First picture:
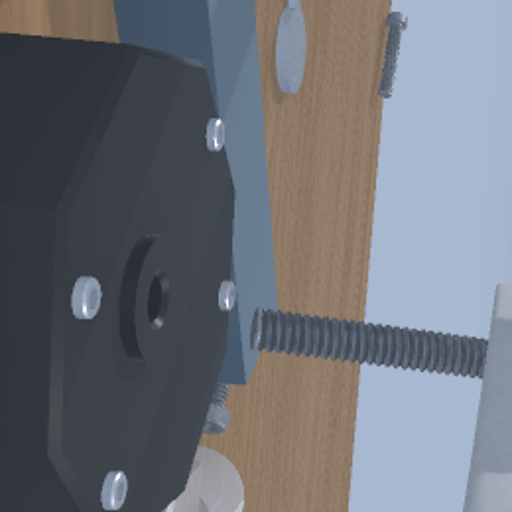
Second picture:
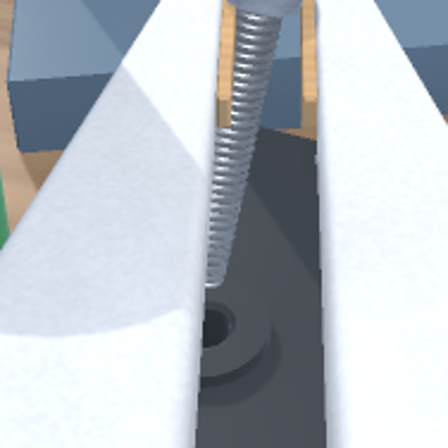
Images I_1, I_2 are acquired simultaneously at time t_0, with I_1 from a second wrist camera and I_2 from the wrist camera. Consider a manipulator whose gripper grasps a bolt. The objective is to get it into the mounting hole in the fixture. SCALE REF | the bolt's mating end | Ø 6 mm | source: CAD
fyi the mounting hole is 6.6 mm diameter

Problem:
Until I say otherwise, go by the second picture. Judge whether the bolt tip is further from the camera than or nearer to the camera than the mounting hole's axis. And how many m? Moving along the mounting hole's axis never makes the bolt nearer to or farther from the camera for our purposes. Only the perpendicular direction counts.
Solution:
0.005 m nearer
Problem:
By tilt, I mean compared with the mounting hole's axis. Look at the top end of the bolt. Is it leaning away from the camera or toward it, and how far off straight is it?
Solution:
Away from the camera, 16 degrees
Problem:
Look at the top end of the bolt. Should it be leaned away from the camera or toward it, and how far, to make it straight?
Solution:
Toward the camera, 16 degrees
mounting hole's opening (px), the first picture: (158, 299)
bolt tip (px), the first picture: (253, 328)
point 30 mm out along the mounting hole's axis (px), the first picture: (381, 319)
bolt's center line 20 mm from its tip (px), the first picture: (401, 347)
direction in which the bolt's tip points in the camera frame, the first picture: [-0.92, -0.14, -0.37]
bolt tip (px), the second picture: (201, 276)
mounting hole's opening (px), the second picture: (205, 324)
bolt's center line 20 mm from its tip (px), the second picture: (233, 132)
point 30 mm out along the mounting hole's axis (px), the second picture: (192, 155)
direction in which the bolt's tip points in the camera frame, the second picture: [-0.22, 0.94, 0.26]
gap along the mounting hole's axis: 0.014 m
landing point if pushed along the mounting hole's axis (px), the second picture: (206, 351)
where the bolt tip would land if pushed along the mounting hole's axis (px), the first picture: (147, 318)
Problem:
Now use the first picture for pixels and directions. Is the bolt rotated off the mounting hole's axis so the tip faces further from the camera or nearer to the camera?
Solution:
nearer
